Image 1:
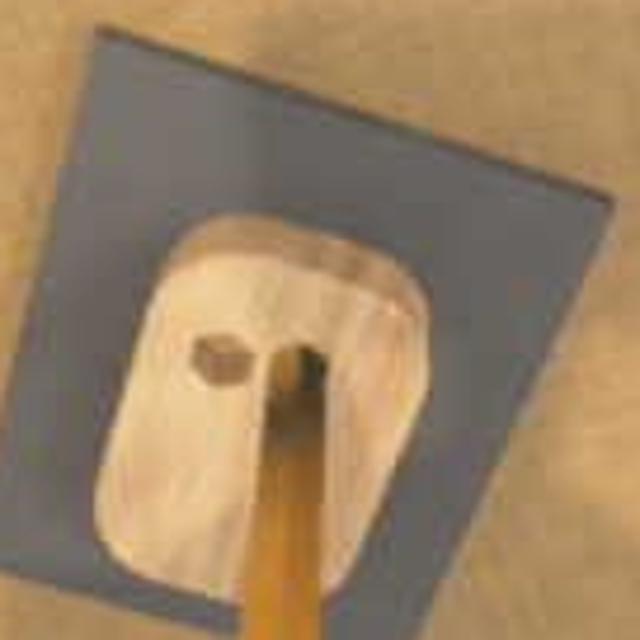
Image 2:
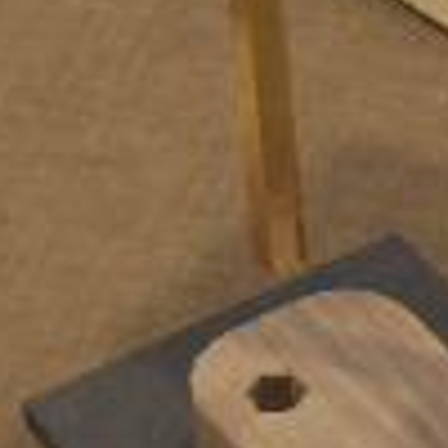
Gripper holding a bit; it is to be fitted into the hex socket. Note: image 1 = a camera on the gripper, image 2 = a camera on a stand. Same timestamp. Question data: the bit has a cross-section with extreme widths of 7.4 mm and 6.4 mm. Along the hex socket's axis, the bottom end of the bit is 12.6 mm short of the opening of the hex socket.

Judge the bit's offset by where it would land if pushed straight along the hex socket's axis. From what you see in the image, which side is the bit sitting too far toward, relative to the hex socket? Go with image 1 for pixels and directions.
The right
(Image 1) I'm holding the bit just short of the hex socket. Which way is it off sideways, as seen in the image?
Right.
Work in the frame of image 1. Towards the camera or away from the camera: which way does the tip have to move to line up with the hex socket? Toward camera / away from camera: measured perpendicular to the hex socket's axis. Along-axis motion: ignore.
Away
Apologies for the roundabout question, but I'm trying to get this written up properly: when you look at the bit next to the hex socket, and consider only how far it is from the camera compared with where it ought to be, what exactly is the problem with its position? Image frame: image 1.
It's too close to the camera
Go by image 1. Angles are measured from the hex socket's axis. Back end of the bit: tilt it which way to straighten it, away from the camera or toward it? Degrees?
Away from the camera, 4°
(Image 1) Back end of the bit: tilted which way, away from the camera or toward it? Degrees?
Toward the camera, 4°
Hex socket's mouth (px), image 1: (220, 362)
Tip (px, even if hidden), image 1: (298, 368)
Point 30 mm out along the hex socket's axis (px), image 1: (186, 510)
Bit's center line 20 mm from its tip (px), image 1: (291, 460)
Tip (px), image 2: (280, 260)
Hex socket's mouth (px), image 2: (276, 391)
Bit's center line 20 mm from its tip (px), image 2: (269, 139)
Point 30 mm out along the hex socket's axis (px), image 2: (264, 220)
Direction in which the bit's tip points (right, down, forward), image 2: [0.05, 0.85, 0.52]
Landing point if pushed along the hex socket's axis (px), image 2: (285, 330)
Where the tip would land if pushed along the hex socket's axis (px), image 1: (306, 313)
